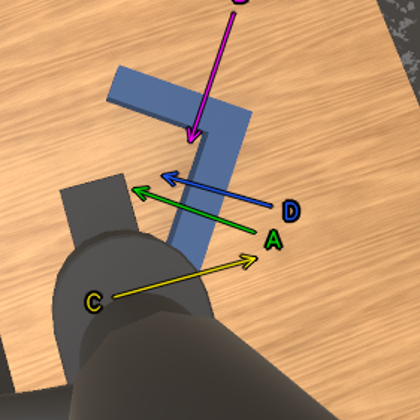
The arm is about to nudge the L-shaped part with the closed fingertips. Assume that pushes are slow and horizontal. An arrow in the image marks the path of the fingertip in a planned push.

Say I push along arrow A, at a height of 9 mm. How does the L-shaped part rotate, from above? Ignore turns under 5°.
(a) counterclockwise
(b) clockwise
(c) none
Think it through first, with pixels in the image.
The push goes from [254, 232] to [134, 189].
In the image, it goes mostly left.
The center of mass is at [188, 156].
The push's line passes below the center of mass.
Pushing left, below the center of mass, turns it clockwise.
Answer: b
